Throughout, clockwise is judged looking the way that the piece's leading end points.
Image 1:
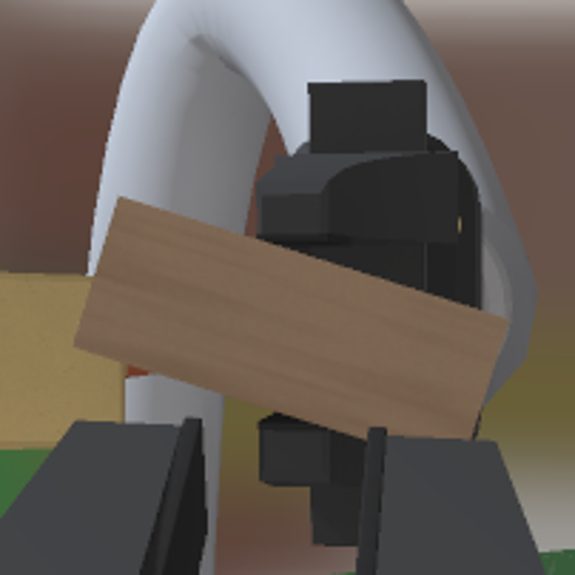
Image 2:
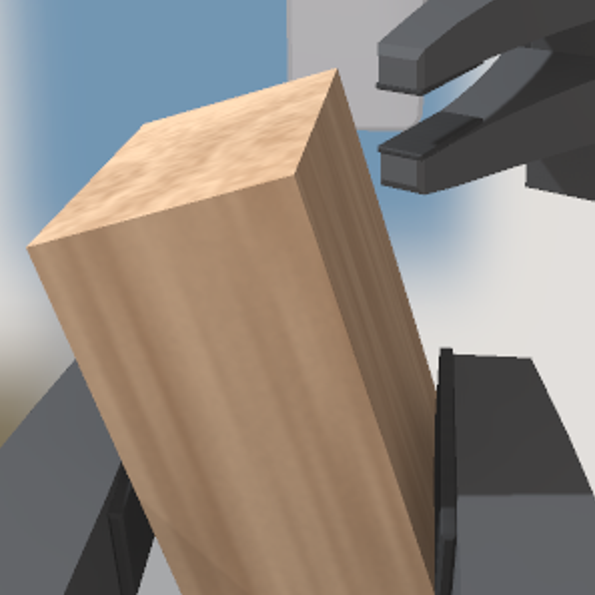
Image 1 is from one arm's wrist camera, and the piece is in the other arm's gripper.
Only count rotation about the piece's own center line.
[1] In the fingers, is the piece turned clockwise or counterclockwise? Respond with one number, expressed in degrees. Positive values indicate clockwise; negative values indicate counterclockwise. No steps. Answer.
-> -18
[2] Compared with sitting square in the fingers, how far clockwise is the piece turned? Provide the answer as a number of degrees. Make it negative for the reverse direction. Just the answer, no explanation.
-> -18
